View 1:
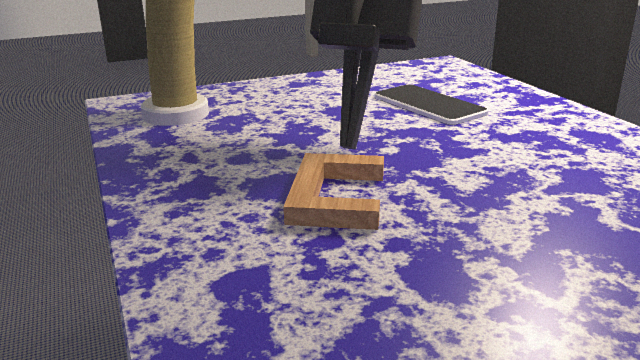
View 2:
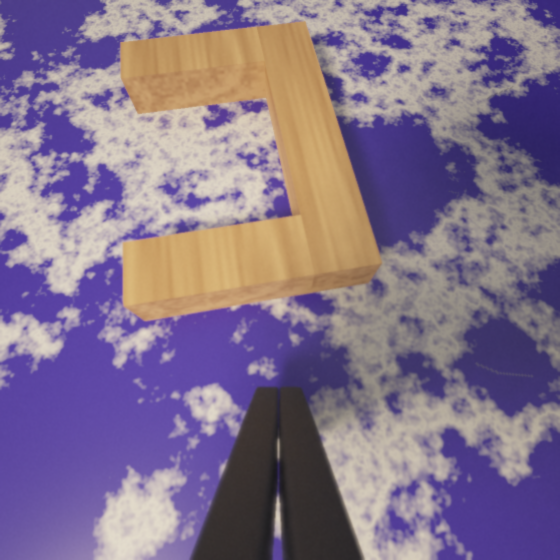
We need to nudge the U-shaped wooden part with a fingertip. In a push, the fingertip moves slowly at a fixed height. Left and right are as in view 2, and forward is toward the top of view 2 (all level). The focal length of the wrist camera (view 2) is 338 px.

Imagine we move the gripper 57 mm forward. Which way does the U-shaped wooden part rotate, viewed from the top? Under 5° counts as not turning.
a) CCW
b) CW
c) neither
c
